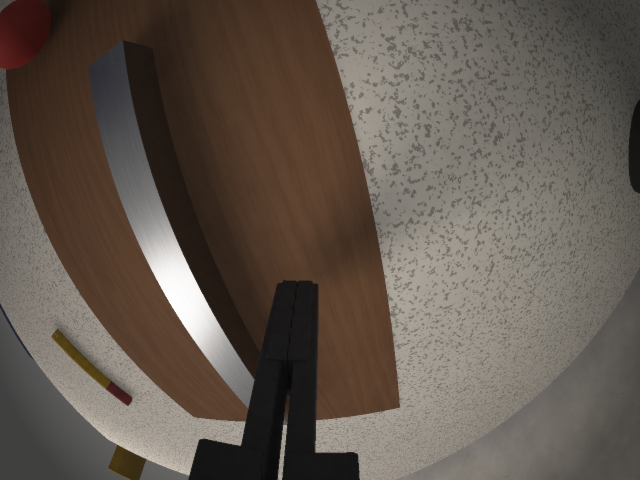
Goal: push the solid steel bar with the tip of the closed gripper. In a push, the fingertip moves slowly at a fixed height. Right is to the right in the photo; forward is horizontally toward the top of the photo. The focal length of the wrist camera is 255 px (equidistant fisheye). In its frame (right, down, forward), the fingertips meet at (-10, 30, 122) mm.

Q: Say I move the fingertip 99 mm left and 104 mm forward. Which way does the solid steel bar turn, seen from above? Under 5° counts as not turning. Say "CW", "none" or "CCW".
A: CCW
